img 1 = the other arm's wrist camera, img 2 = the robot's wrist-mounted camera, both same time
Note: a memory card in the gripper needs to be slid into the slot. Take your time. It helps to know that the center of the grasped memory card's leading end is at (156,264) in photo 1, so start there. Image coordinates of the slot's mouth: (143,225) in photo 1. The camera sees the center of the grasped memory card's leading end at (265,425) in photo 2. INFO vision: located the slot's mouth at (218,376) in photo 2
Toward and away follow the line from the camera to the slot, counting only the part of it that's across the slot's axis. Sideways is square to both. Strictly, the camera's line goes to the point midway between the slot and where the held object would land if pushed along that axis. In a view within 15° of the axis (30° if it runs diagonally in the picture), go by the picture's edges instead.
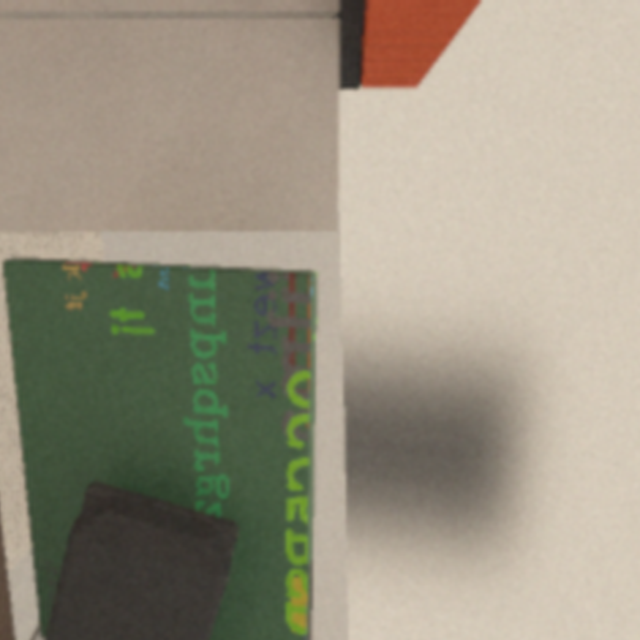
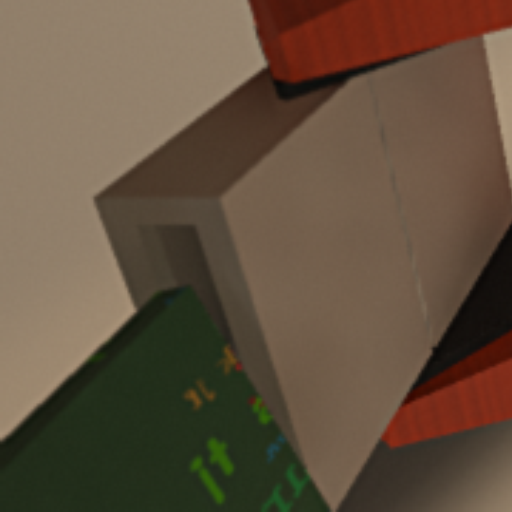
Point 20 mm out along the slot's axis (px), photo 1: (160,473)
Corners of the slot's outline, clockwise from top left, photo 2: (147,231), (188,231), (281,502), (244,502)
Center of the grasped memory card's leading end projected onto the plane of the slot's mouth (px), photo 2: (290,391)
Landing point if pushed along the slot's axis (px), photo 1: (154,232)
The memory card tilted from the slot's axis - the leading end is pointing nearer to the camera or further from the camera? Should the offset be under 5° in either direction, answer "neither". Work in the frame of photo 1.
neither
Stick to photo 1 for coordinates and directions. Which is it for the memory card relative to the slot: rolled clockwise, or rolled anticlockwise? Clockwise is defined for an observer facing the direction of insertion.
Anticlockwise
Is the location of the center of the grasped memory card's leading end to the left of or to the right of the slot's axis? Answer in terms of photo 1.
Right
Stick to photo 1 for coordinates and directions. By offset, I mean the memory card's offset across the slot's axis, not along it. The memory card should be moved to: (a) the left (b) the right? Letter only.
a
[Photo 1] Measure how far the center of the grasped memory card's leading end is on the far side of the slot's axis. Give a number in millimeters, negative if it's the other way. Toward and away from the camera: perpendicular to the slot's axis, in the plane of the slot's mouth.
-5
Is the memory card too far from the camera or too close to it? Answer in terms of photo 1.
Too close to the camera, by 5 mm.
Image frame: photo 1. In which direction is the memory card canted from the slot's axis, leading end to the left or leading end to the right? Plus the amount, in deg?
Right, 1.1°
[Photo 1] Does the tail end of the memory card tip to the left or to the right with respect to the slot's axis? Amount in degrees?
Left, 1.1°
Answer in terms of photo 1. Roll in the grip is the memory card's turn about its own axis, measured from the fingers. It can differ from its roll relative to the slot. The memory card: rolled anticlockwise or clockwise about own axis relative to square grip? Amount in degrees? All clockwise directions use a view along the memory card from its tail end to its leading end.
Anticlockwise, 13.1°
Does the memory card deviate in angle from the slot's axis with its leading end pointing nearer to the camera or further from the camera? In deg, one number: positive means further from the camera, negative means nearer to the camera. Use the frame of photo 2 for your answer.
1.5
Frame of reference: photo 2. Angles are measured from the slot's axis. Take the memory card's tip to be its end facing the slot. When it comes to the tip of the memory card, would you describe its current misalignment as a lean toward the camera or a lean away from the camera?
Away
